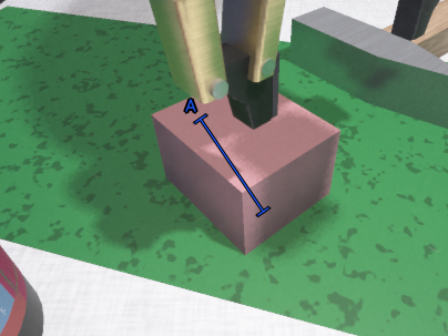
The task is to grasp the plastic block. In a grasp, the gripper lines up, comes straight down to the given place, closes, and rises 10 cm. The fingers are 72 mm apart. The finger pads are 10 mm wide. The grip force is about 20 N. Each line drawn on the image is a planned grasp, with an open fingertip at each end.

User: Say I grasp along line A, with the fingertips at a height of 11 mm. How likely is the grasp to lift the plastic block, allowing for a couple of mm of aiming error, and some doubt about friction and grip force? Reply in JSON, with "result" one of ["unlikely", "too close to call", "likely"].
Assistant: {"result": "unlikely"}
